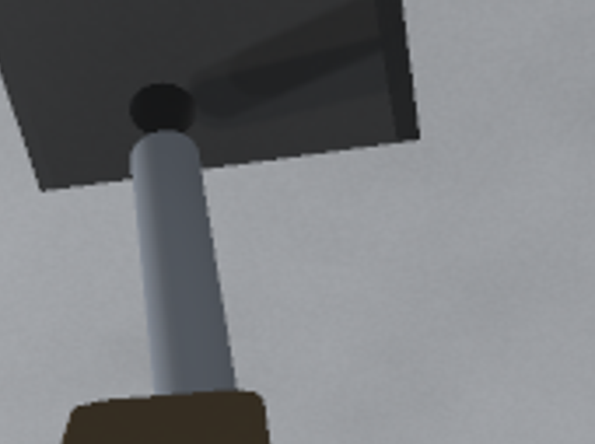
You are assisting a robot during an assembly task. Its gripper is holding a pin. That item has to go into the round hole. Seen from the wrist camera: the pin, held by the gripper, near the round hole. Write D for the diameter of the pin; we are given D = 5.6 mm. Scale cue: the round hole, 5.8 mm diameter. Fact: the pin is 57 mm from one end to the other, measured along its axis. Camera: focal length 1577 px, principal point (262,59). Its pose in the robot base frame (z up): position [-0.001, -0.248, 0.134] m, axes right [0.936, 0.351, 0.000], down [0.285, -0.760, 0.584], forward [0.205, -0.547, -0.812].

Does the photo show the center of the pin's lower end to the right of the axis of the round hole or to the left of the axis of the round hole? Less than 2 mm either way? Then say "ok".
ok
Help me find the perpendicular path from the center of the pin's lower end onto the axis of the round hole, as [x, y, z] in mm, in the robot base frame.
[-0.5, 0.3, 0.0]
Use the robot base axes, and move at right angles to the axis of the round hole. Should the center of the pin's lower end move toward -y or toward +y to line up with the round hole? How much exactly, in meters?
+y, 0.0003 m
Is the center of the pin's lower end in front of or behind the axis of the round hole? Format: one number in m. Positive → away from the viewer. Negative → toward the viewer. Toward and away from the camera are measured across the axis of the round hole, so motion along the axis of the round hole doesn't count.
0.0004
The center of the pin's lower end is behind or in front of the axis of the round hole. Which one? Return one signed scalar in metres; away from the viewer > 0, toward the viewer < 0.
0.0004
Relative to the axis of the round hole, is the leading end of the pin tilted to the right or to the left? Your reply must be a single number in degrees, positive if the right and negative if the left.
-6.8
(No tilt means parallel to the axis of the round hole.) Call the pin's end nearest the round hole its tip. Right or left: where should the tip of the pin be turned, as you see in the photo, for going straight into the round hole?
right
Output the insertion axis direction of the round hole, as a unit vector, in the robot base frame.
[0.00, 0.00, -1.00]
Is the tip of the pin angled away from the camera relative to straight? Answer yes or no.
yes
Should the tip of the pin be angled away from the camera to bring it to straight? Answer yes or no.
no
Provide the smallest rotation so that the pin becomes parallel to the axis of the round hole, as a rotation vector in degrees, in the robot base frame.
[6, -5, 0]
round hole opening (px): (163,110)
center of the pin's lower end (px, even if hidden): (164,154)
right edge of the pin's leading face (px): (189,154)
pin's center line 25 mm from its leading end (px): (191,361)
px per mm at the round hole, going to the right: 11.9
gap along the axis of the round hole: 0.0053 m
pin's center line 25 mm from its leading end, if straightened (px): (146,383)
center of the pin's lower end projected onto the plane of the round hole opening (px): (167,115)
